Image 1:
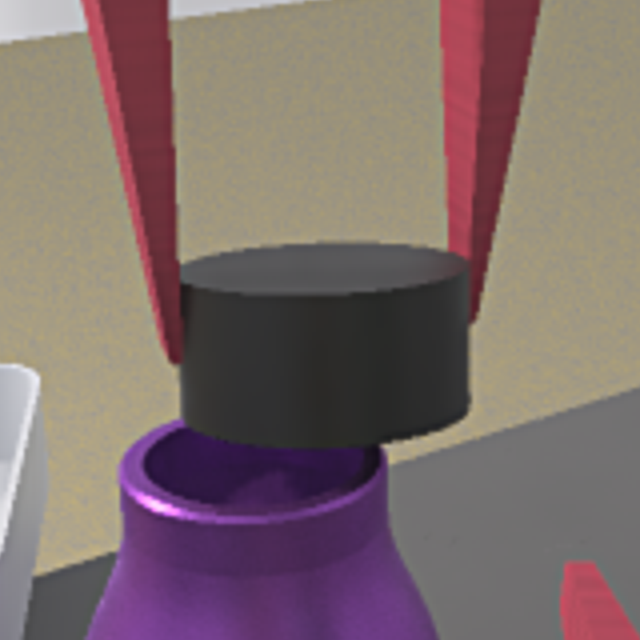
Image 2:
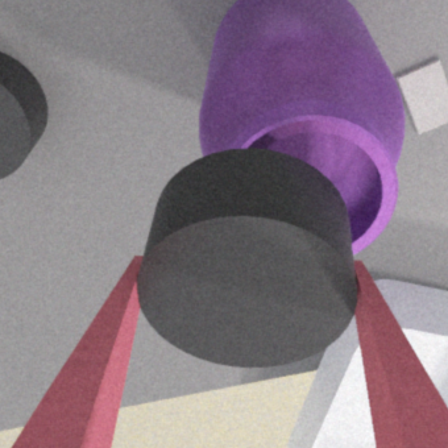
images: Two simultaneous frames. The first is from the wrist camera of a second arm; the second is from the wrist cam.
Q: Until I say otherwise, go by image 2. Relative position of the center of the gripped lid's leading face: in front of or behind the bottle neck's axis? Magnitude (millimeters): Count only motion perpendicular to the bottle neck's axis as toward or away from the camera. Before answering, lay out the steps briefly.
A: Image 2: leading end at [251, 228], bottle neck at [310, 197]
Image 1: leading end at [325, 408], bottle neck at [252, 457]
Let g be the gap along the axis, d the offset away from image 2's camera, and s the offset to the right in image 2
s ≈ -17.7 mm
In image 2 it looks 6.3 mm out along the axis: 0.51 g + 0.85 d + 0.08 s = 6.3
In image 1 it looks 8.8 mm out along the axis: 0.91 g + 0.4 d - 0.14 s = 8.8
Solving: g = 4.0 mm, d = 6.7 mm
Final answer: behind, 6.7 mm
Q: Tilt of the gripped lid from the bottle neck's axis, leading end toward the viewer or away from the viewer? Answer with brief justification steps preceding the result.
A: If it were straight, the gripped lid would be seen about 33° from end-on
It's seen about 41° from end-on
Its tail end leans 41 - 33 = 8° away from the viewer, so its leading end points toward the viewer
Final answer: toward
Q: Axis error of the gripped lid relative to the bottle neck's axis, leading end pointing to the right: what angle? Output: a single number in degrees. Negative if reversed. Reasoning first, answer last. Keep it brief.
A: Leading end at [251, 228]
20 mm back along its center line: [247, 277]
If it were straight, that would be at [250, 269]
The difference has a component of 3.6 px to the left
At about 3.75 px/mm, that's 3.6 / 3.75 = 1.0 mm
Its tail end leans asin(1.0 / 20) = 3° that way, so its leading end points to the right
Final answer: 3
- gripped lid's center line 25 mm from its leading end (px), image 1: [321, 282]
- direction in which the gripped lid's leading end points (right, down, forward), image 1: [0.04, 0.97, 0.25]
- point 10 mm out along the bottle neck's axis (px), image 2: [313, 216]
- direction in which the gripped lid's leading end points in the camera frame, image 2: [0.05, -0.62, 0.78]
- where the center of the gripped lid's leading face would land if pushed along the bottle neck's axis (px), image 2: [251, 220]
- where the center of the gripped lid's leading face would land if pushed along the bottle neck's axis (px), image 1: [326, 428]
